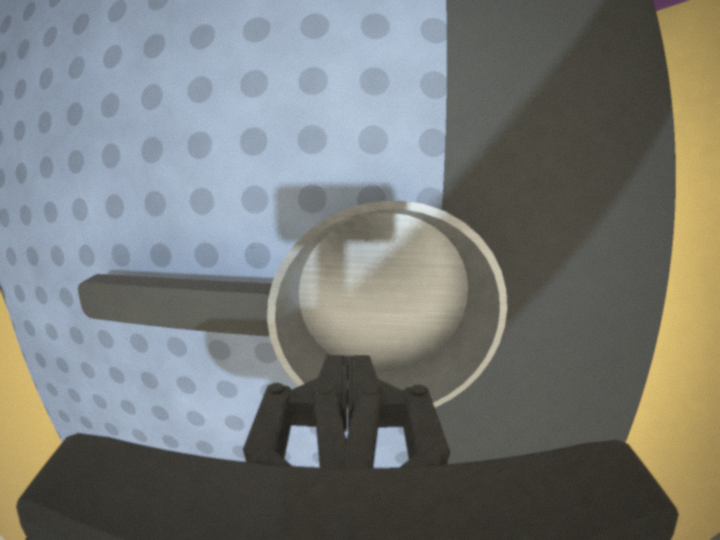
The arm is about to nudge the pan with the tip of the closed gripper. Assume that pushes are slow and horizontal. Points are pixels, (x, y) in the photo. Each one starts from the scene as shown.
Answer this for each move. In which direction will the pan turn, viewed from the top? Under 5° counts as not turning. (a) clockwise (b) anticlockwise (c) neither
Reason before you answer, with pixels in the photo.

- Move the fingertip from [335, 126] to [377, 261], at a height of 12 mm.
Center of mass: [362, 304]
Looking along the push, its line passes 13 mm left of the center of mass.
Pushing on the left turns it clockwise.
Answer: a

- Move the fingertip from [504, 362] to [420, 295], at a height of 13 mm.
Center of mass: [362, 304]
Looking along the push, its line passes 22 mm right of the center of mass.
Pushing on the right turns it counterclockwise.
Answer: b
